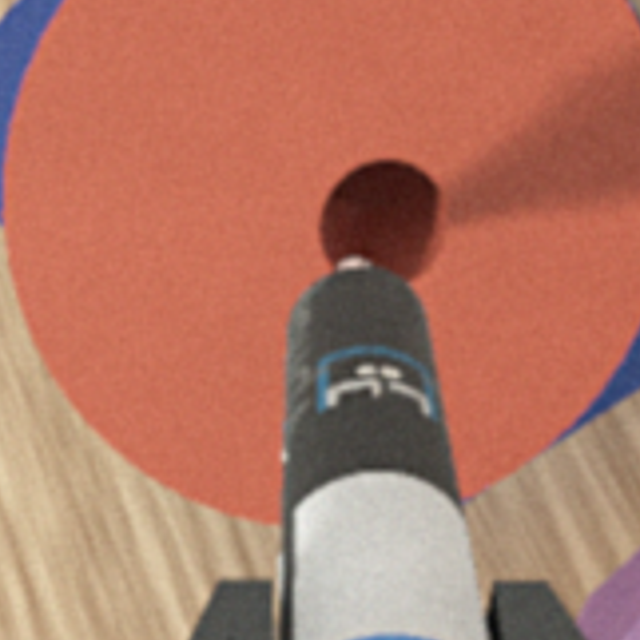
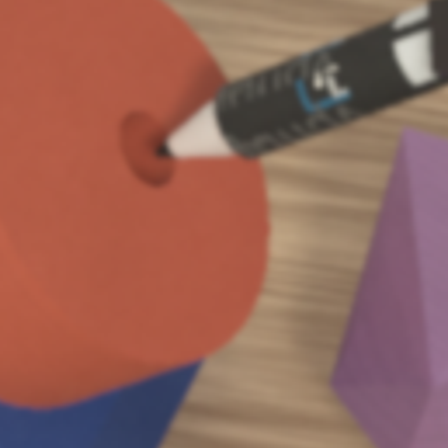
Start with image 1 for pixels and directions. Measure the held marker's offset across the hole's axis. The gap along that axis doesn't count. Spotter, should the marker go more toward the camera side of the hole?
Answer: Yes
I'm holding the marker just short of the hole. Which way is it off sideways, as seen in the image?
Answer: Left.
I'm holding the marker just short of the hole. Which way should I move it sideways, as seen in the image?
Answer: Right.
